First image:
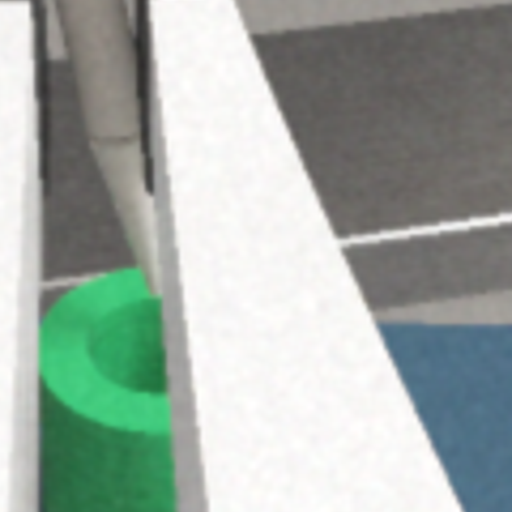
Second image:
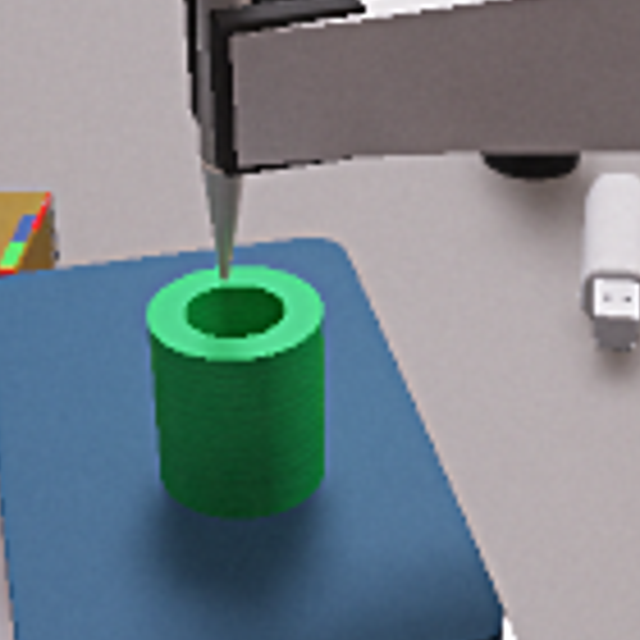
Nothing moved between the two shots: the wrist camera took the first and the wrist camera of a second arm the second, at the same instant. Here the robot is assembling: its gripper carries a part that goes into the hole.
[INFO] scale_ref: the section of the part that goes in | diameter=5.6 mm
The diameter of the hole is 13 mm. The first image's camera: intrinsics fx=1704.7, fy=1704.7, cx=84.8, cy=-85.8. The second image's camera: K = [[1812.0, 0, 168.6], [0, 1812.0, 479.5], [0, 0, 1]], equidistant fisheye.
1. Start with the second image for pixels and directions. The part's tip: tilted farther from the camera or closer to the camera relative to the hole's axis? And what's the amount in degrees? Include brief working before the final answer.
Tip at (224, 277)
30 mm back along its center line: (223, 79)
If it were straight, that would be at (212, 59)
The difference has a component of 17.1 px closer to the camera
At about 3.48 px/mm, that's 17.1 / 3.48 = 4.9 mm
Its tail end leans asin(4.9 / 30) = 9° that way, so its tip points farther from the camera
=> farther, 9 degrees
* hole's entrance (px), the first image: (157, 344)
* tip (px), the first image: (156, 292)
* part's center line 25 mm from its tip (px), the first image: (104, 64)
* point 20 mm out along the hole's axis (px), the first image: (155, 165)
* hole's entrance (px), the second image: (234, 311)
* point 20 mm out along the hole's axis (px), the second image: (227, 172)
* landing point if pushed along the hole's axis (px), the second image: (226, 312)
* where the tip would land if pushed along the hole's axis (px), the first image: (156, 336)
